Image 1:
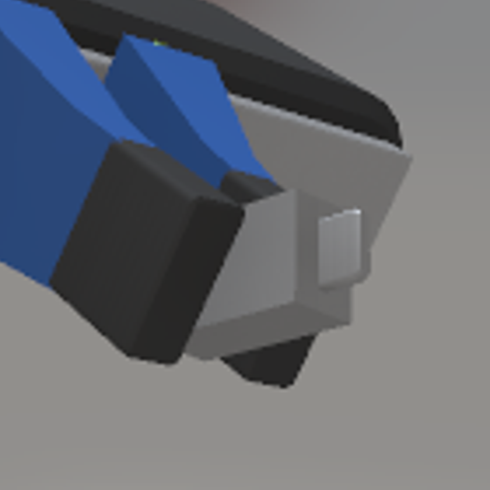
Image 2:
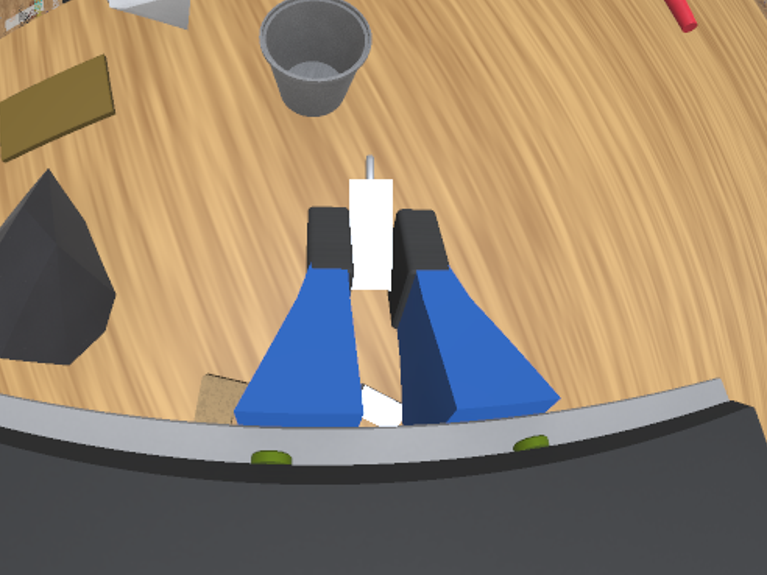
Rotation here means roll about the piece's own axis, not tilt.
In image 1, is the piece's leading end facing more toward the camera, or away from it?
toward
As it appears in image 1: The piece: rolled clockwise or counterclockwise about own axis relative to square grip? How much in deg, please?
clockwise, 7°
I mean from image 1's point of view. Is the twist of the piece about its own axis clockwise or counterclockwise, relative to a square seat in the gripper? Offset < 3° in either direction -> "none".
clockwise
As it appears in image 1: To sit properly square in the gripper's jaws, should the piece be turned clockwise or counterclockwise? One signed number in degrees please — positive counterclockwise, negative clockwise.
7
